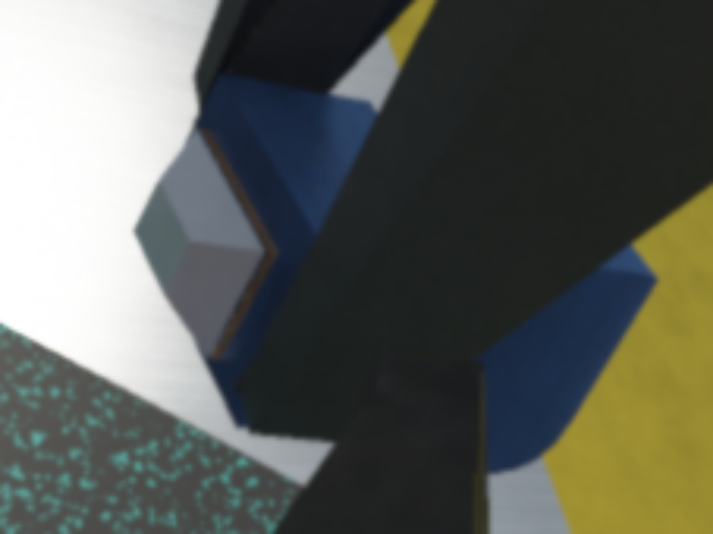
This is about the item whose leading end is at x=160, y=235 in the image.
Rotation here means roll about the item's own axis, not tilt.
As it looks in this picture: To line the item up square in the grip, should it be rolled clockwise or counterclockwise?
Clockwise
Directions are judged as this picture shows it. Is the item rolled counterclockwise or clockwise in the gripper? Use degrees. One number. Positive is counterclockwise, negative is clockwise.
13.0
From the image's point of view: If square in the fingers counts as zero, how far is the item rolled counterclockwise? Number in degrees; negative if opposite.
13.0
